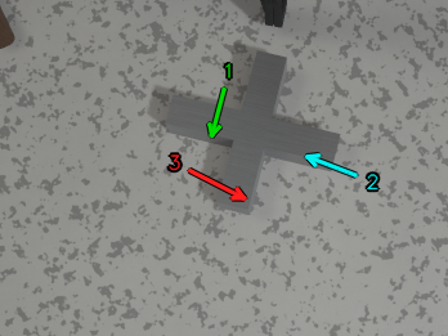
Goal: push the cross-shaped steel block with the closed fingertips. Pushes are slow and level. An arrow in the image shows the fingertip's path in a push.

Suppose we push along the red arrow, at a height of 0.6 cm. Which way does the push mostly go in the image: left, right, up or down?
right

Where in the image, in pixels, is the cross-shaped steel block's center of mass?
(253, 133)

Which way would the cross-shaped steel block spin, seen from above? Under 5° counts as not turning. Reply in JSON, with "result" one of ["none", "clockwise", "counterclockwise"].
{"result": "counterclockwise"}
